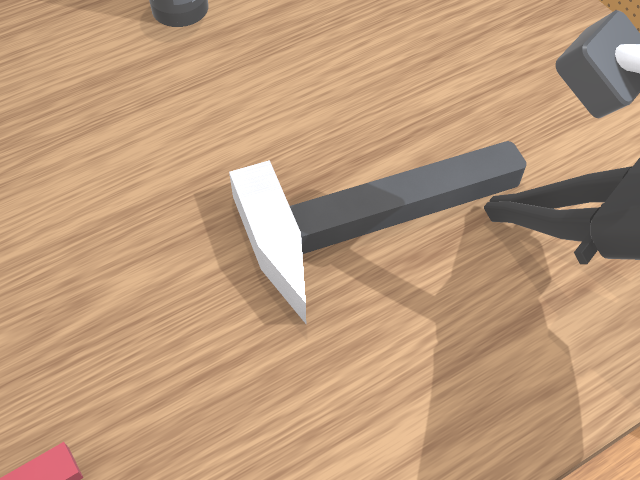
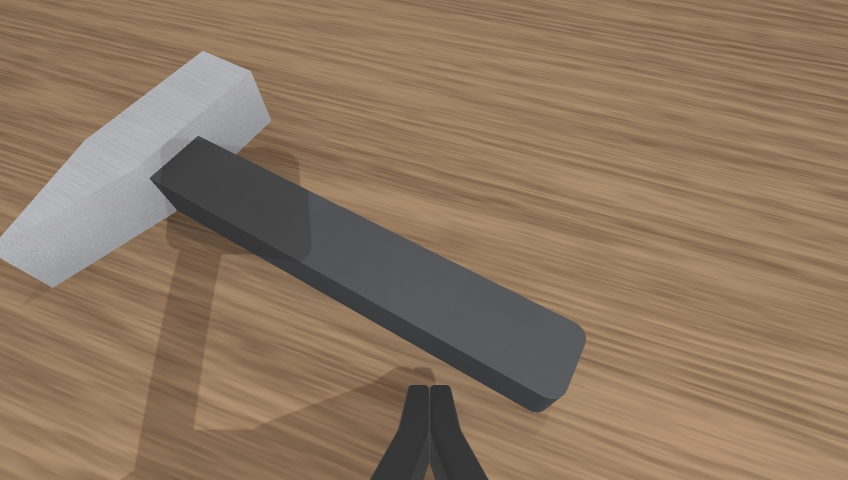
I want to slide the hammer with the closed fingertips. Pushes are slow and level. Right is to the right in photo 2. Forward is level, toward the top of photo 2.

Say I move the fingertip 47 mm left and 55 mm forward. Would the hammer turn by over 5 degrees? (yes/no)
yes

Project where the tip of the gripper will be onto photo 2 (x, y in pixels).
(310, 258)

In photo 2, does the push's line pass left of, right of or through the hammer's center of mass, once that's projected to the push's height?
Right of it
